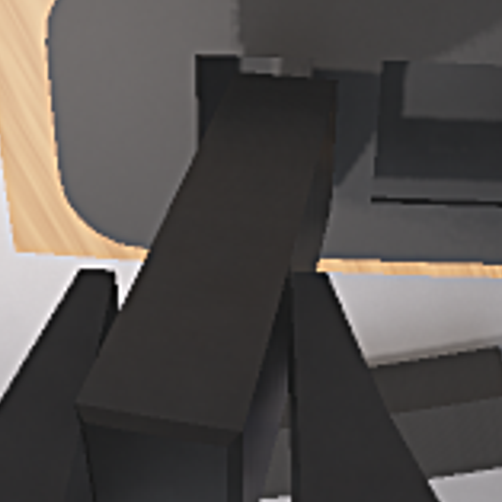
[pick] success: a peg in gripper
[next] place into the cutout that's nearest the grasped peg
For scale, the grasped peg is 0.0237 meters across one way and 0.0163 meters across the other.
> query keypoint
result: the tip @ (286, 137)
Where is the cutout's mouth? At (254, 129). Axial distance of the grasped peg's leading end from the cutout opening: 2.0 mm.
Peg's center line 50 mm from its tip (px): (216, 342)
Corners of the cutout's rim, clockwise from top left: (197, 56), (312, 60), (306, 197), (200, 191)
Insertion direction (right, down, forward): [0.10, -0.45, 0.89]
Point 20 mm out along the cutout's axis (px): (243, 195)
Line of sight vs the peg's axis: 31°
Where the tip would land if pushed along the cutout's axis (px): (286, 131)
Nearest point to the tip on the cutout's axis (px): (253, 135)
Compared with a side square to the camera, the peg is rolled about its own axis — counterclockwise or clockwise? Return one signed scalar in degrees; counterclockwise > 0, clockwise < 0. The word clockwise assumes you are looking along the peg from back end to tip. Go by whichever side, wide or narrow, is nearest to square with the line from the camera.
15
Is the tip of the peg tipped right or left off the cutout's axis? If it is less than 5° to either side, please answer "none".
Right
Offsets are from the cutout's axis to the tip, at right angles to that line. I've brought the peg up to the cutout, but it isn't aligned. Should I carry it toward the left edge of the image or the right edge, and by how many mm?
The left edge, 5 mm
